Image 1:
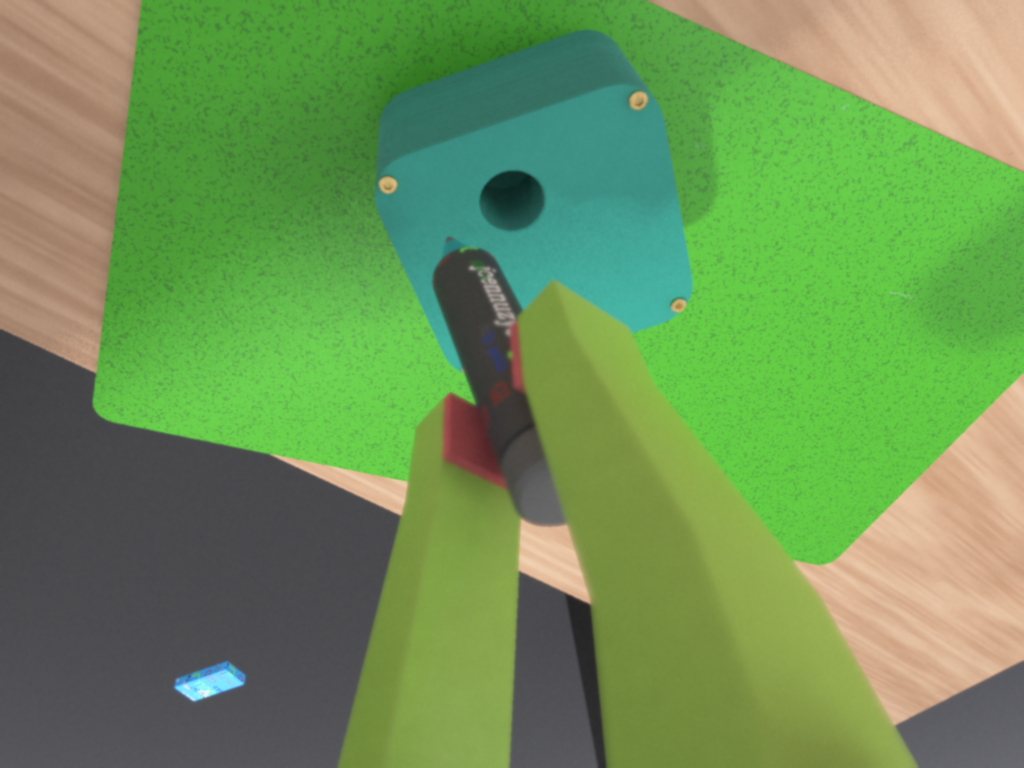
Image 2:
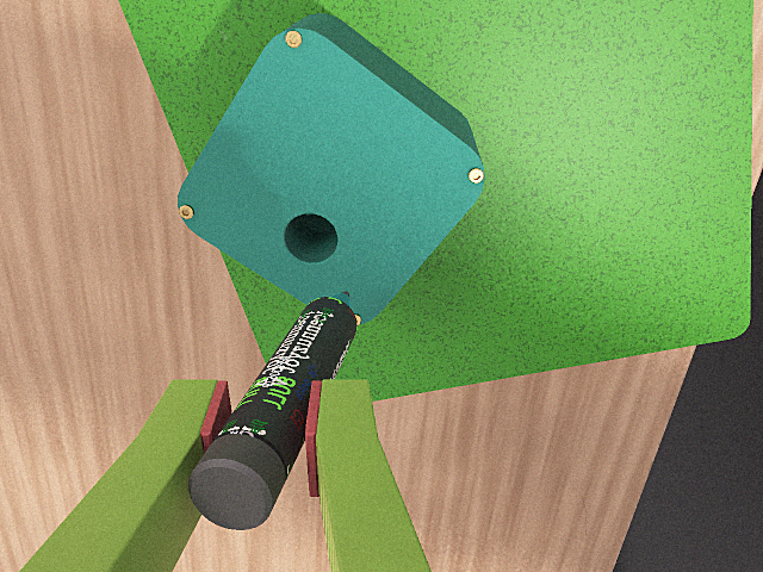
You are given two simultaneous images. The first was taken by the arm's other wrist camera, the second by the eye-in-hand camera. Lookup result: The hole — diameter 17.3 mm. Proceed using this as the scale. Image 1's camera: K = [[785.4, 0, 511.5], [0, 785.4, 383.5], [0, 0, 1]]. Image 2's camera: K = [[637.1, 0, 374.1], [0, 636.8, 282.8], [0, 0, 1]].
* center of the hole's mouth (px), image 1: [512, 202]
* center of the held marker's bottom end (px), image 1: [449, 239]
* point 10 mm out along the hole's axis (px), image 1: [516, 220]
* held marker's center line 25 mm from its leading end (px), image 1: [470, 287]
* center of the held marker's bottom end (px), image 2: [346, 293]
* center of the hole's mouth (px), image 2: [310, 239]
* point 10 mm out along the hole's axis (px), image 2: [306, 252]
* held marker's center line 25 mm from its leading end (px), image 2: [325, 329]
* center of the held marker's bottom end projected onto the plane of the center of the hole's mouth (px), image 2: [350, 274]
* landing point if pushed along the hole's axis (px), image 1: [446, 214]

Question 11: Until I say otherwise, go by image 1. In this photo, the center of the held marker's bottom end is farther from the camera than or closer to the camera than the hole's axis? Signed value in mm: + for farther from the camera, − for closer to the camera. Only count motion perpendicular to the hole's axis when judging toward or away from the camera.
0.5

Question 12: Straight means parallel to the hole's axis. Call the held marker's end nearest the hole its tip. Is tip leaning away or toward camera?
away
